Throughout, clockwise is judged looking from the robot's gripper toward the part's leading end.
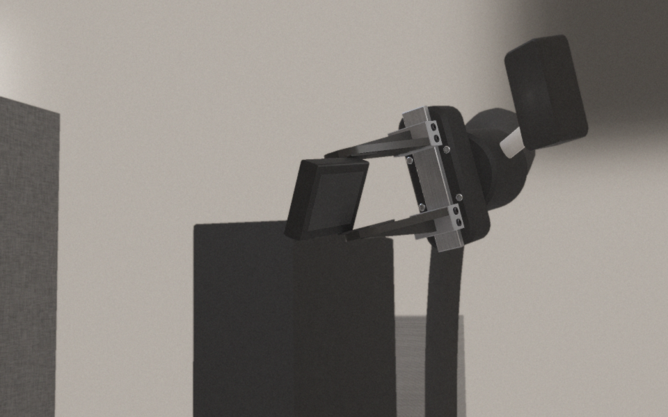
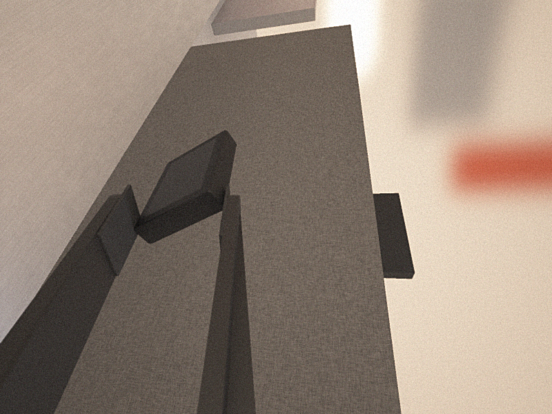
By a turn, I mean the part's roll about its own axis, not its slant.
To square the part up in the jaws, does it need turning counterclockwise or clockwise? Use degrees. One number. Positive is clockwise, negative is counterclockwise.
31.8
